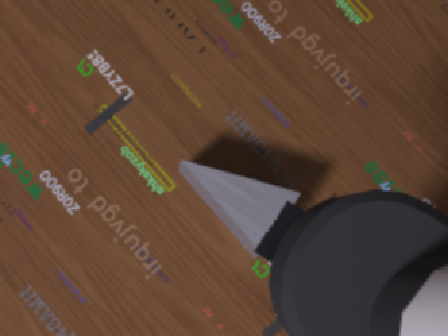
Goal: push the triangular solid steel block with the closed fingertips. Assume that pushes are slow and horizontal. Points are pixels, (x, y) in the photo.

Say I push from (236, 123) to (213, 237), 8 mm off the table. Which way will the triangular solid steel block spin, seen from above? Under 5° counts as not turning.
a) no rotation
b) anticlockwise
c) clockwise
b
